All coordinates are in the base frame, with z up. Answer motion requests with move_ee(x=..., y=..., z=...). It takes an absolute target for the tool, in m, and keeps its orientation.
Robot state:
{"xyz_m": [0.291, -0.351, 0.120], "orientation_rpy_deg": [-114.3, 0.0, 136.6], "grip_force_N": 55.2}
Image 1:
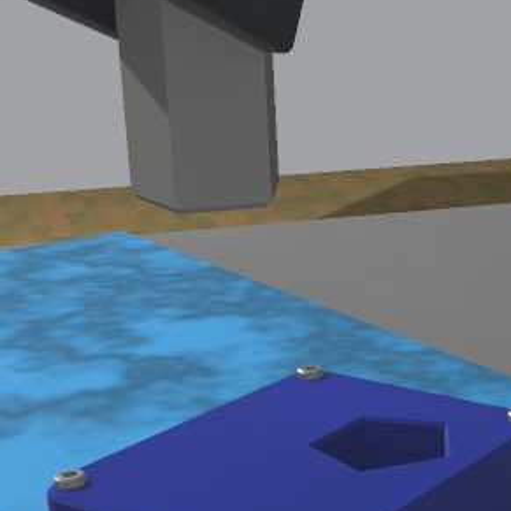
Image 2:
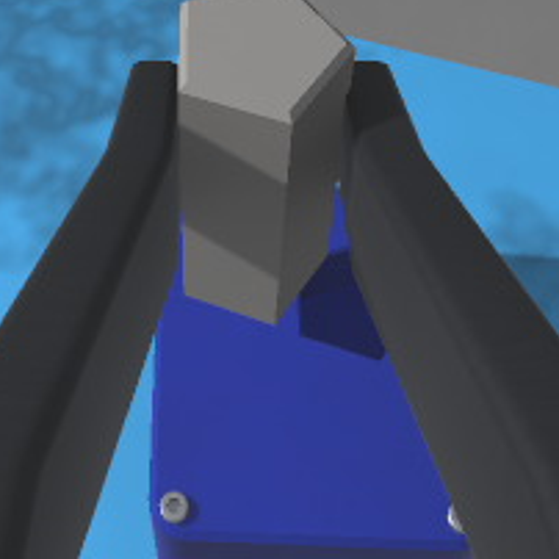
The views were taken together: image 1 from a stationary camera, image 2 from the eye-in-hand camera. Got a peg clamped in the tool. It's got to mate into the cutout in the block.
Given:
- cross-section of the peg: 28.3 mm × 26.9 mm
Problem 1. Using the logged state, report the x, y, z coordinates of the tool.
[0.291, -0.351, 0.120]

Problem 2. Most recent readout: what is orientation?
[-114.3, 0.0, 136.6]

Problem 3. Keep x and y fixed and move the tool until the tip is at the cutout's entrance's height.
move_ee(x=0.291, y=-0.351, z=0.068)

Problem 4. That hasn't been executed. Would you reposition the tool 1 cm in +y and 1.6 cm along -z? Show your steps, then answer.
Now at [0.291, -0.351, 0.120]
Move by [0.000, 0.010, -0.016]
x: 0.291 + 0.000 = 0.291
y: -0.351 + 0.010 = -0.341
z: 0.120 - 0.016 = 0.104
So: move_ee(x=0.291, y=-0.341, z=0.104)
